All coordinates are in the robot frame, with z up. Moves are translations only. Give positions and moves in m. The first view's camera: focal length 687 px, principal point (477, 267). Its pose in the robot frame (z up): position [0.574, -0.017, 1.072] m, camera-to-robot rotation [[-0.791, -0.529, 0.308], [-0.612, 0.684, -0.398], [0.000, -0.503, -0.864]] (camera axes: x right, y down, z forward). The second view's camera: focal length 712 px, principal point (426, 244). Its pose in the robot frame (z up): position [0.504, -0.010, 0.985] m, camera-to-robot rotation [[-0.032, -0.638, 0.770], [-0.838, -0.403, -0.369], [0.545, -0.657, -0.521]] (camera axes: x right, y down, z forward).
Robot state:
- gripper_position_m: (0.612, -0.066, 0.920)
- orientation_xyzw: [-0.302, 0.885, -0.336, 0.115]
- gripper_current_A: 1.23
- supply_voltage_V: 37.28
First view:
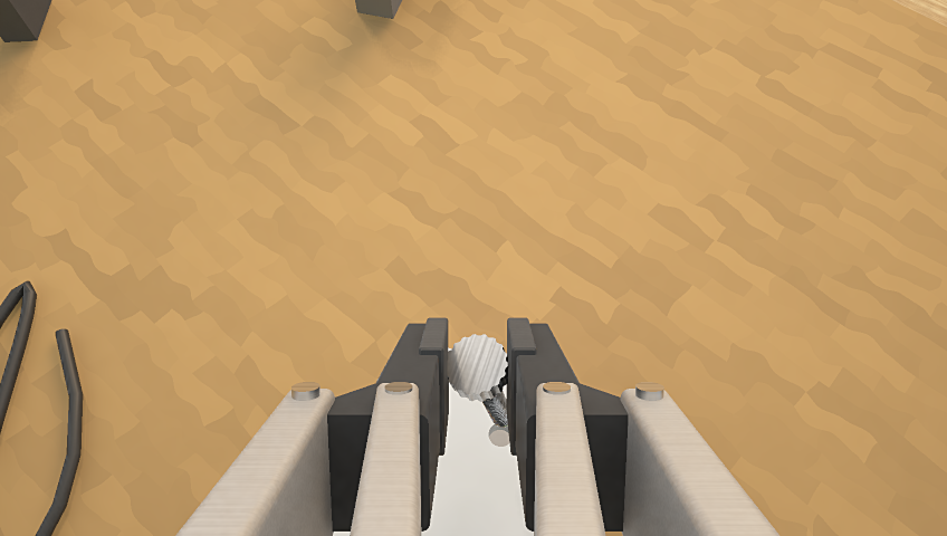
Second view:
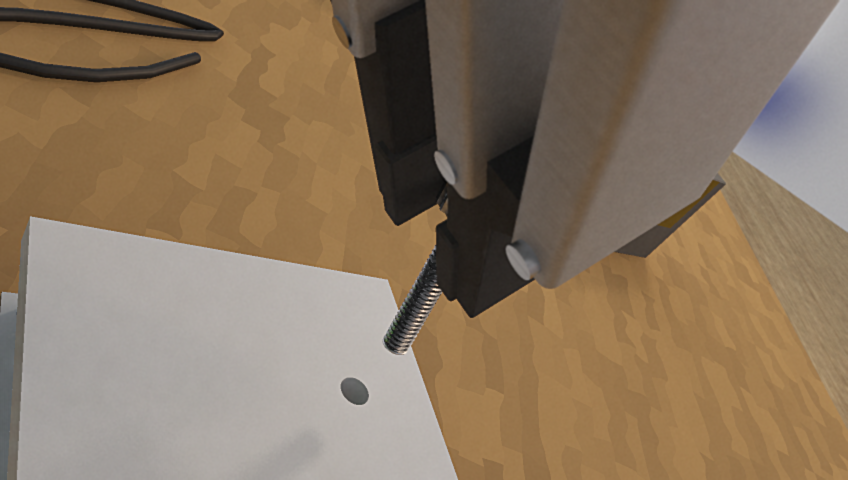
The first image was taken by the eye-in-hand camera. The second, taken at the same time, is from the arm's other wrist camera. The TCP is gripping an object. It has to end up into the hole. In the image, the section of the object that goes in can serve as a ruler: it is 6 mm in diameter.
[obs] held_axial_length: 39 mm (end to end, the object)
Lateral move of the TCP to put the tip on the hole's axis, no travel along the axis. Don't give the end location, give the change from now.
(0.000, 0.000, 0.000)
